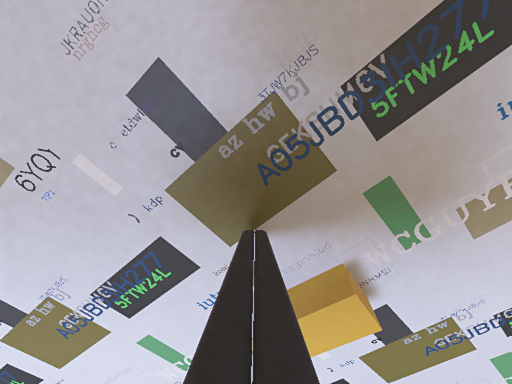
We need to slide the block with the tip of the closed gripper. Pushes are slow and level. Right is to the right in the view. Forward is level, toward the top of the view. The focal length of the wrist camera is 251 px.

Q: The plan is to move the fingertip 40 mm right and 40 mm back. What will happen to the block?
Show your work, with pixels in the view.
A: The push goes from (254, 235) to (335, 301).
In the view, it goes mostly right.
The center of mass is at (318, 314). Projected to the push's height, it's at (316, 307).
The push's line passes above the center of mass.
Pushing right, above the center of mass, turns it clockwise.
Answer: It slides, and turns clockwise by about 40° (seen from above).

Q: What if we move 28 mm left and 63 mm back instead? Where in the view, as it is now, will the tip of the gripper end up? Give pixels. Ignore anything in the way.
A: (203, 330)
